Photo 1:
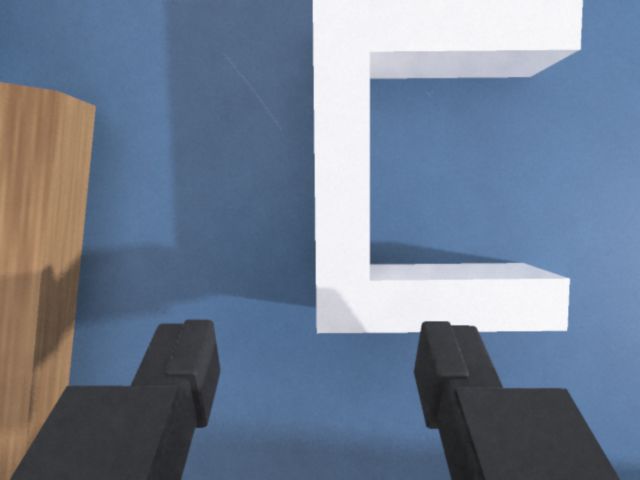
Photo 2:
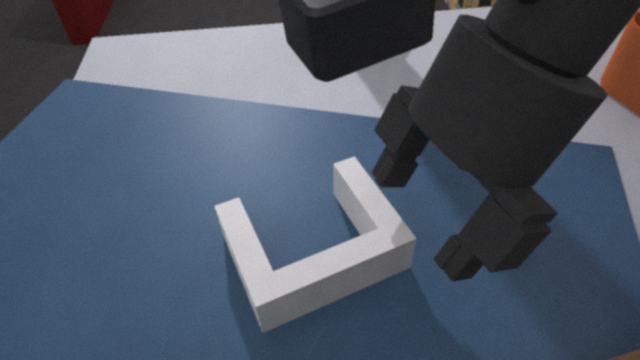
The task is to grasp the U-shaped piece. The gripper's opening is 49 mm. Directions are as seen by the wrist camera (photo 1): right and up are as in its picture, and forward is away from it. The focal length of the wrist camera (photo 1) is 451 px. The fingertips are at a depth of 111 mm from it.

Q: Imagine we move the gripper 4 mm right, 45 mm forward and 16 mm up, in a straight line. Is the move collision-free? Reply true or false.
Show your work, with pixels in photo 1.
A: Path of the gripper's tip: (317, 347) to (330, 271)
Height above the table: 45 mm to -1 mm
After 15 mm, a finger hits the U-shaped piece at (410, 332).
Answer: false
